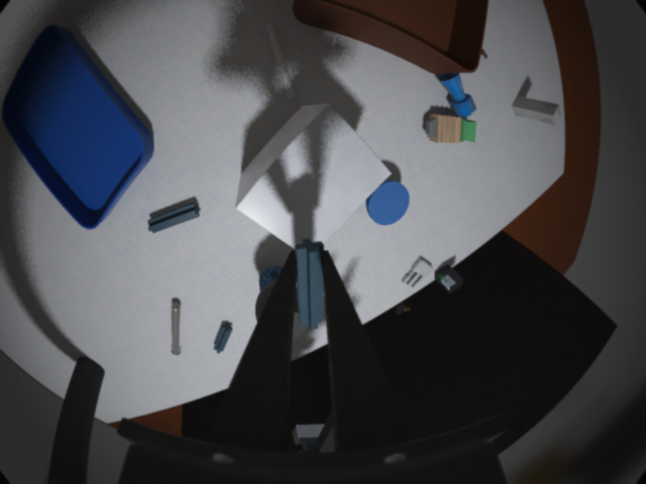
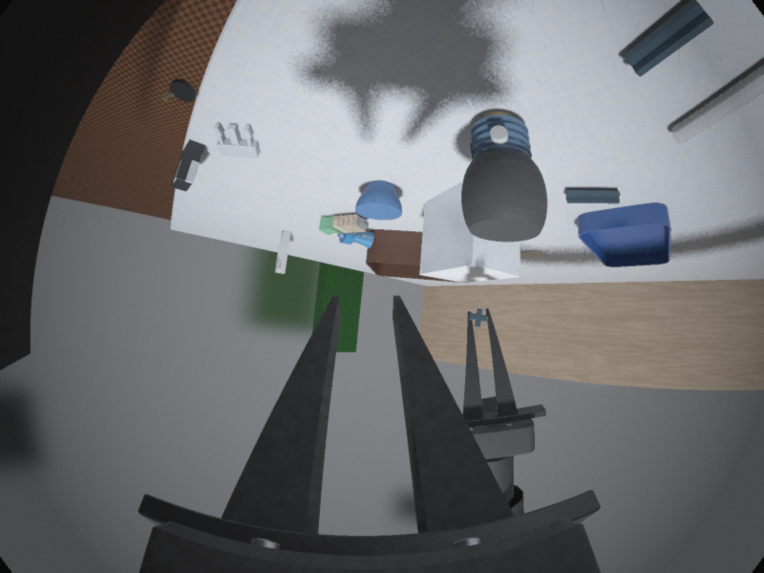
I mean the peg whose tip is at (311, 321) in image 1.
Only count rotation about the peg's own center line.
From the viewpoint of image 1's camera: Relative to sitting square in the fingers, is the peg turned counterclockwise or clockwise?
counterclockwise
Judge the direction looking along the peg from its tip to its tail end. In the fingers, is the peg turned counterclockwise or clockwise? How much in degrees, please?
clockwise, 17°
